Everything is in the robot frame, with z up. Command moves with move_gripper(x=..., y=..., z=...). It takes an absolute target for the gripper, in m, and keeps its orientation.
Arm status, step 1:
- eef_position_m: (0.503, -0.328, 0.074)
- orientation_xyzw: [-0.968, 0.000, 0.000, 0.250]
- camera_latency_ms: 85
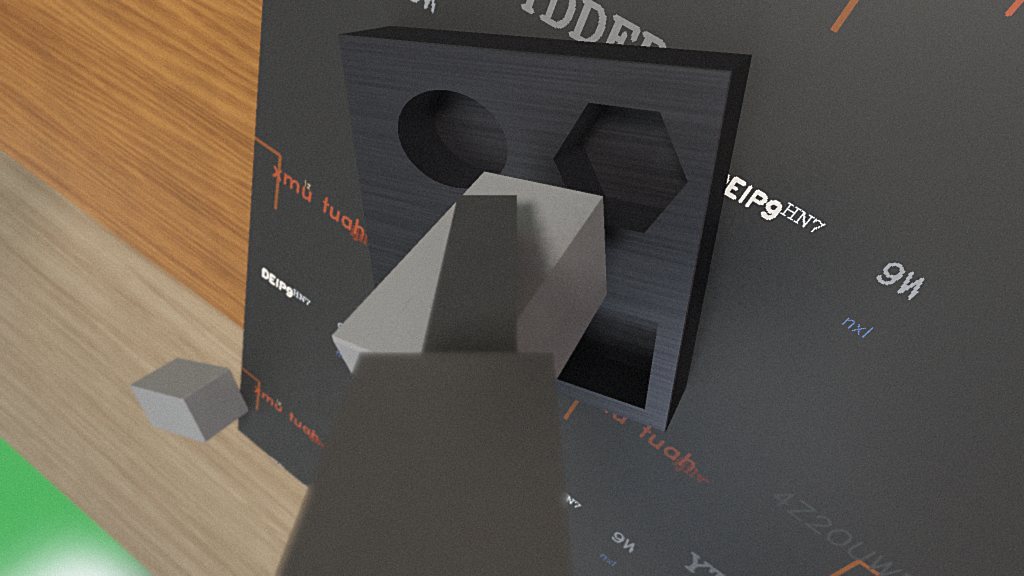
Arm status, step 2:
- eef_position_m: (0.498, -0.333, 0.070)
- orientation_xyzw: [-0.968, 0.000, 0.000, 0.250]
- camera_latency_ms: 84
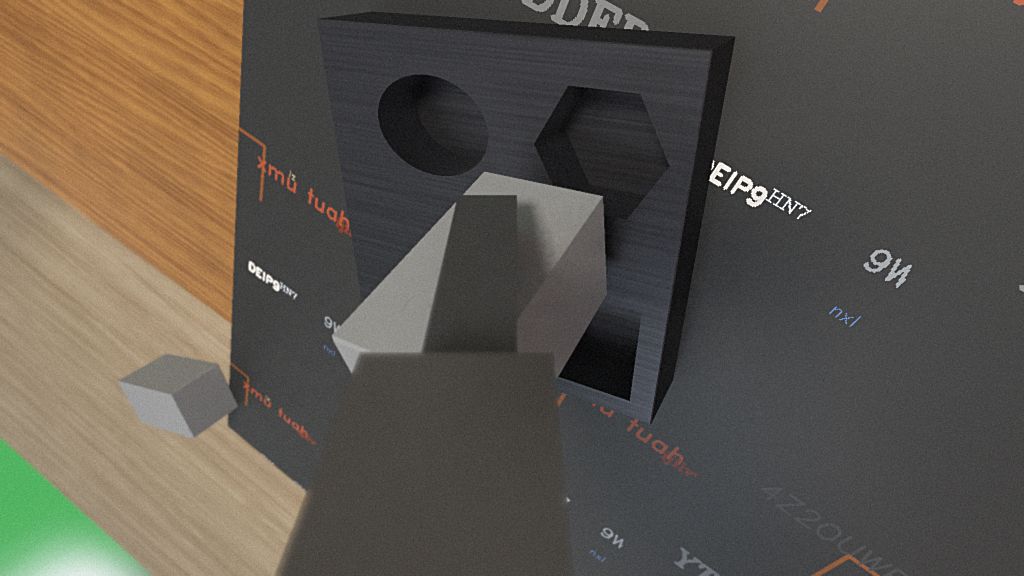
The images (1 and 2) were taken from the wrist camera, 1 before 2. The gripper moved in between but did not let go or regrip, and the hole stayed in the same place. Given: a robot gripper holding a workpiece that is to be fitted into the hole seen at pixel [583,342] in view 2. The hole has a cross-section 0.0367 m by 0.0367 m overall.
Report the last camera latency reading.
84 ms
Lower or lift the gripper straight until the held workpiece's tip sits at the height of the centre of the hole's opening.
move_gripper(x=0.498, y=-0.333, z=0.059)
